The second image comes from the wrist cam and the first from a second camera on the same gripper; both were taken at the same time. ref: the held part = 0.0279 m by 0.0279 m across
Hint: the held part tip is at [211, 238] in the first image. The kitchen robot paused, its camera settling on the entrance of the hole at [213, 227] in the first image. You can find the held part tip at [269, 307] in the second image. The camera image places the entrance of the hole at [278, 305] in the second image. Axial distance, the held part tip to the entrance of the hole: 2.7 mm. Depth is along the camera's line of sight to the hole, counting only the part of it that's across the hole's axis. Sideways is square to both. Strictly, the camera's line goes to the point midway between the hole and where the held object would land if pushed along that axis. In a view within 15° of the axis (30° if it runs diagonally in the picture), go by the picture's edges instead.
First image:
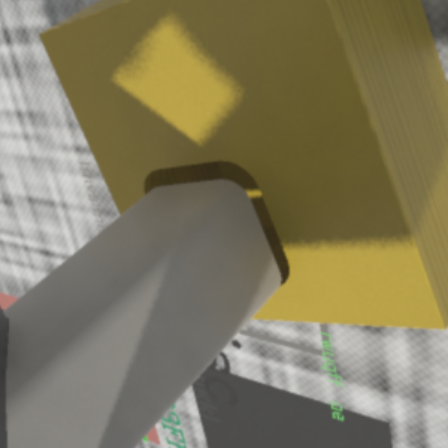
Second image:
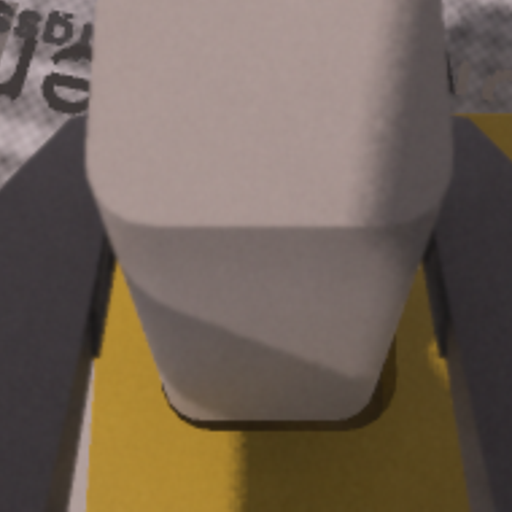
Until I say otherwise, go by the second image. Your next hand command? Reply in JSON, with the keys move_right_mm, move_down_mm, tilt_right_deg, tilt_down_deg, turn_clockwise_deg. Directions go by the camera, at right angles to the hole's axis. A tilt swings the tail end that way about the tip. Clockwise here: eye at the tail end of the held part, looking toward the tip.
{"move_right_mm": 1.2, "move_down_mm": -0.9, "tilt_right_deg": 0, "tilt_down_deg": 0, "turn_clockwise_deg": 0}

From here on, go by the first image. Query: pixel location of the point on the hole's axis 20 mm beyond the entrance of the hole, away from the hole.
[161, 275]

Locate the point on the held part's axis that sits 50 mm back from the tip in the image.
[66, 376]

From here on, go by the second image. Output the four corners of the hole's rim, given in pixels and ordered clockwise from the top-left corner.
[167, 189], [388, 189], [399, 431], [158, 431]

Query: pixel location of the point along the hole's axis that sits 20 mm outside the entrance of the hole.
[279, 269]

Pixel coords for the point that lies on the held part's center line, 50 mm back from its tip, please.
[269, 202]

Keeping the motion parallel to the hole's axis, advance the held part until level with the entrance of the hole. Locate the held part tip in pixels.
[269, 312]

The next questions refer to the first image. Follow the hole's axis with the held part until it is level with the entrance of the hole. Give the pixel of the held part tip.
[218, 232]
